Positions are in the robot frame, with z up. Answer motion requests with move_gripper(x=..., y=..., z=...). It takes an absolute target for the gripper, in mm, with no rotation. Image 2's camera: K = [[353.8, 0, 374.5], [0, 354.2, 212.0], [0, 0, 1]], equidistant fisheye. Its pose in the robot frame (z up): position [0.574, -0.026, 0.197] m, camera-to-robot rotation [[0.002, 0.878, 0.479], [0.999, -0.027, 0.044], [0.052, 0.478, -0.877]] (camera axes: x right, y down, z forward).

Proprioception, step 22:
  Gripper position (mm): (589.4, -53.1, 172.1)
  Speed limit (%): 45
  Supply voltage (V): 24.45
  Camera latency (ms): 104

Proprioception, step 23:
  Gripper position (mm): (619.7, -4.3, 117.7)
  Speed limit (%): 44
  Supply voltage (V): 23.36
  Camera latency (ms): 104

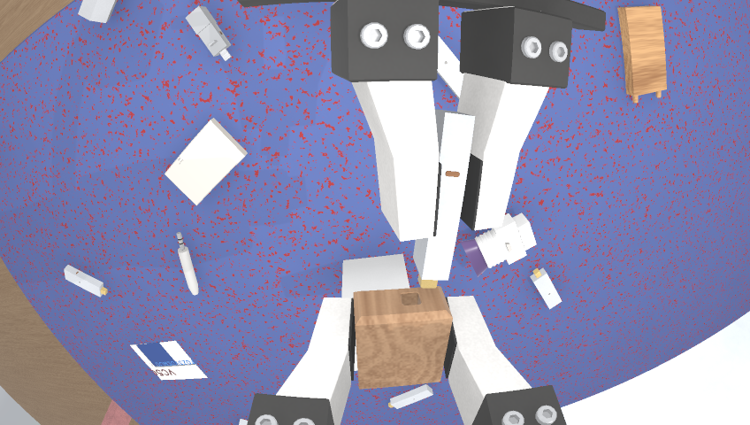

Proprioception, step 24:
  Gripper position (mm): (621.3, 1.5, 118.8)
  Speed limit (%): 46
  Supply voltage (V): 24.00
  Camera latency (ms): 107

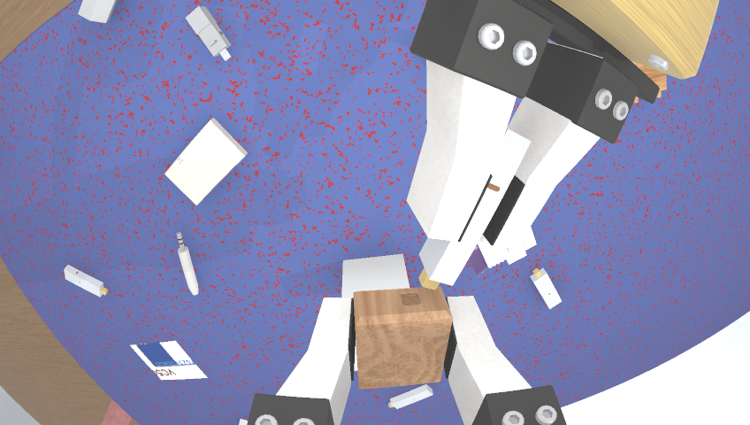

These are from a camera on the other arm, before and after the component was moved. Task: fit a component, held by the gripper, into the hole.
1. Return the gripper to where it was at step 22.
move_gripper(x=589.4, y=-53.1, z=172.1)
